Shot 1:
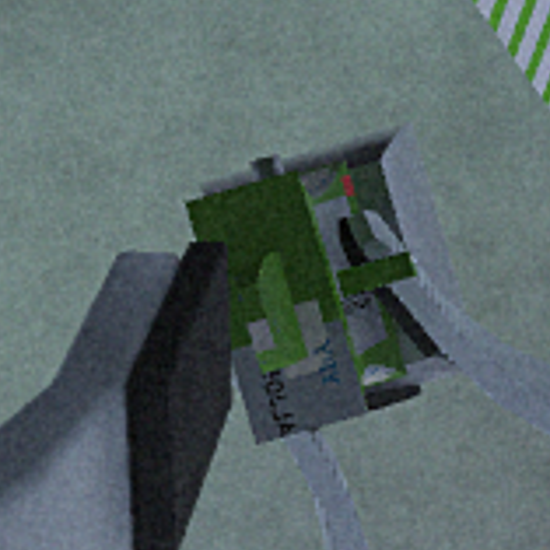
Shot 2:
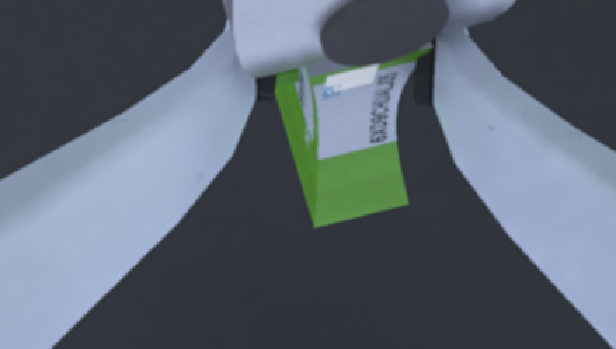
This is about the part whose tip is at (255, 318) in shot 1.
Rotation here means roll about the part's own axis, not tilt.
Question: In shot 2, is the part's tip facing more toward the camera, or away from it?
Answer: away
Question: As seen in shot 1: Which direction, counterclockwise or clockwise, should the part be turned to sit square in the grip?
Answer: counterclockwise
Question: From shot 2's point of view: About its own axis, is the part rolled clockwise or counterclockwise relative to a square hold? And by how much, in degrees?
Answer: counterclockwise, 17°
